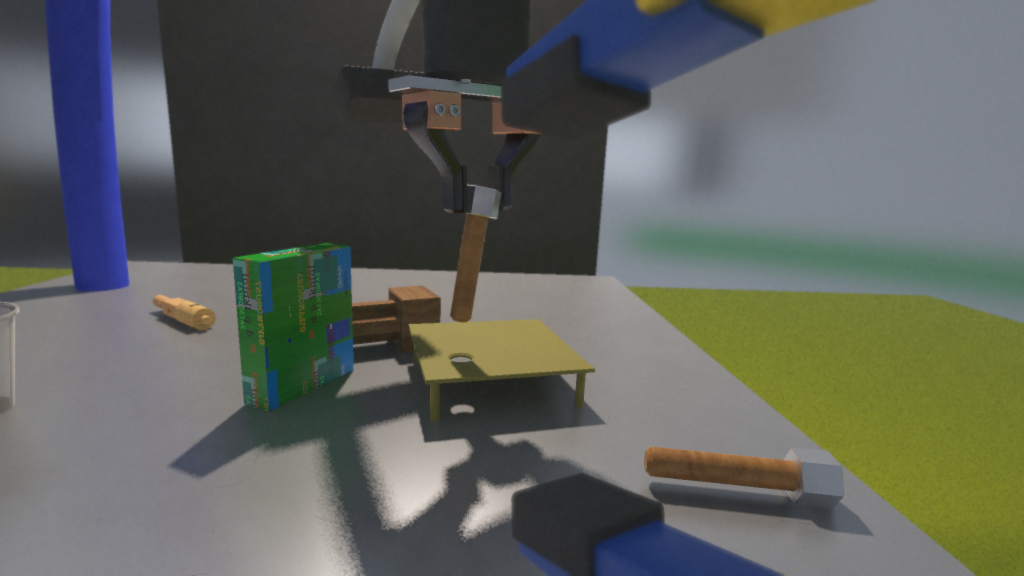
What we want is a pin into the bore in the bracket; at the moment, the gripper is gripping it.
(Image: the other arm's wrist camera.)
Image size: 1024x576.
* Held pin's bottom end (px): (460,320)
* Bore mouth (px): (461,357)
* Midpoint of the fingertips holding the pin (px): (478,210)
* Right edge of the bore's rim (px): (472,357)
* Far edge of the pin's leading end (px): (459,319)
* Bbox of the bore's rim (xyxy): [449, 353, 472, 361]
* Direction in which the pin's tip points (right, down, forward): [-0.17, 0.98, 0.12]
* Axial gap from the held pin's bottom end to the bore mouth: 1.9 cm
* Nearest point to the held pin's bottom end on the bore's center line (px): (461,324)
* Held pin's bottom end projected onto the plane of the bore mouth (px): (459,353)
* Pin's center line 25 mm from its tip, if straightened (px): (460,277)

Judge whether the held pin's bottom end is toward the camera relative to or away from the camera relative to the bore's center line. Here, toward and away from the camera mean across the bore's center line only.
Away

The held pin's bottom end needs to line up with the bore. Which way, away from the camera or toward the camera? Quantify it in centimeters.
Toward, 0.7 cm

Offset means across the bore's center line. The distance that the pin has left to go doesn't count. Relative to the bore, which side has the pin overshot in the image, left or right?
Left

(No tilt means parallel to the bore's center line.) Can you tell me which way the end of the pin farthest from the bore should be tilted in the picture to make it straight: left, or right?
Left

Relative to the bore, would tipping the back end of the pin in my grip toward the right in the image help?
No

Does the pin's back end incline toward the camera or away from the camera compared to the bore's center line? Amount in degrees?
Away, 5°

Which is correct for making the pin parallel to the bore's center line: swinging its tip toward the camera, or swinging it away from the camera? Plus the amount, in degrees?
Away, 5°
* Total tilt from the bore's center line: 10°
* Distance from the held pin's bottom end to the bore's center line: 0.7 cm
